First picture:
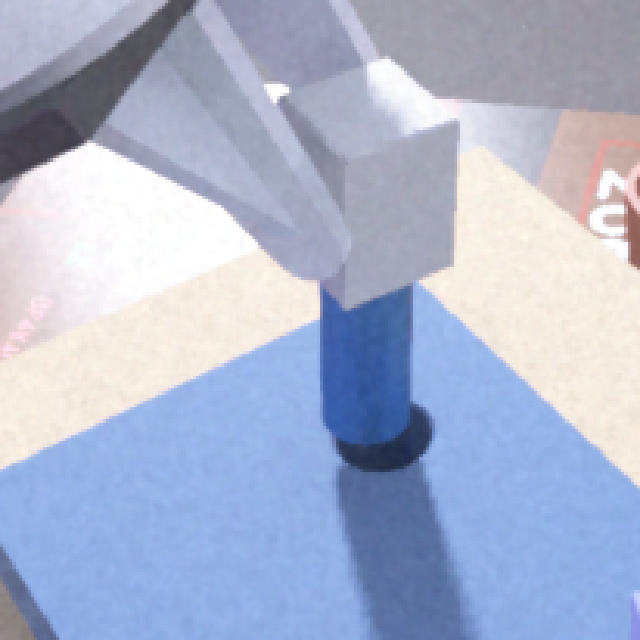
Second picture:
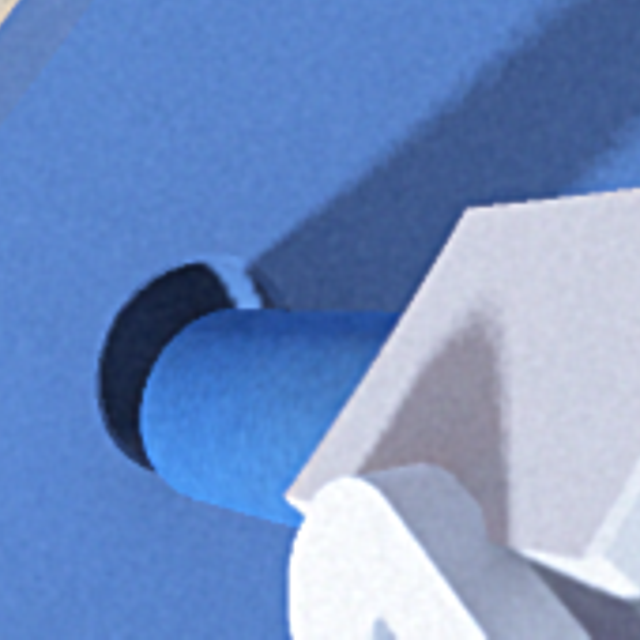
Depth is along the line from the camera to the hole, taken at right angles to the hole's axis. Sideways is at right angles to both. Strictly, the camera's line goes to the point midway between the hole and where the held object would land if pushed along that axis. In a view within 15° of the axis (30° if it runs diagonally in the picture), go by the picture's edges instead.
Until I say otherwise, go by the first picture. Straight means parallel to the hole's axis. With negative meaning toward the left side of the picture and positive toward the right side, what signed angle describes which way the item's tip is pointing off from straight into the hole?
-5.6°

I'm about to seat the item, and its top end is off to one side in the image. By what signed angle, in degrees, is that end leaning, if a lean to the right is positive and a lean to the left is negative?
5.6°

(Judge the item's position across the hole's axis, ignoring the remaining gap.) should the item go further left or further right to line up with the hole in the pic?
further right
